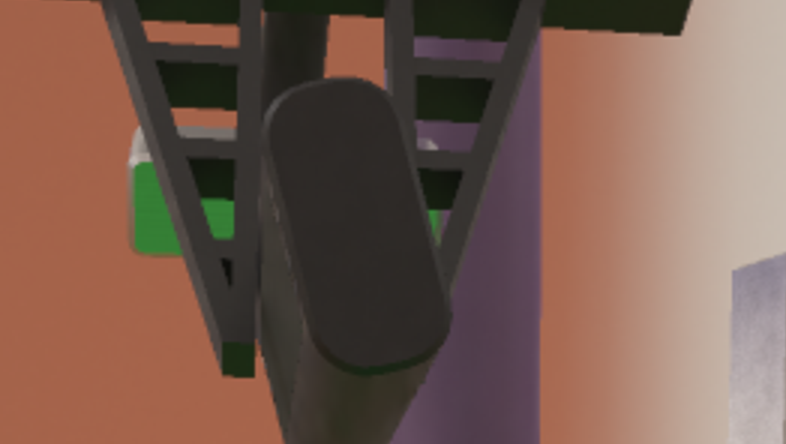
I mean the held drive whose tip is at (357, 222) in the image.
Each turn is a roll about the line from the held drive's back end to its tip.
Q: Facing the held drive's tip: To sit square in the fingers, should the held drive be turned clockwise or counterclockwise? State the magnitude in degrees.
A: 15 deg clockwise
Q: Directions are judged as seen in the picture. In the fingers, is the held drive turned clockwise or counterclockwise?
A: counterclockwise
